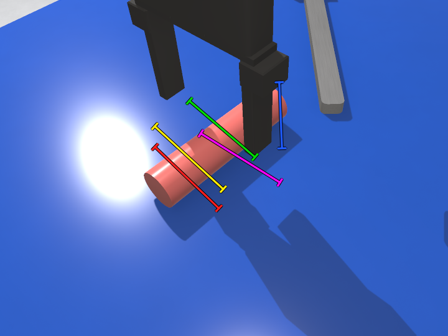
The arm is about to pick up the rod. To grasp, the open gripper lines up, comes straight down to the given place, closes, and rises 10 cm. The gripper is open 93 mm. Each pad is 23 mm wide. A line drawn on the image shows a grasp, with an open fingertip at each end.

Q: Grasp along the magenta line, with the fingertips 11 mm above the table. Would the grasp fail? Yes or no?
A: No
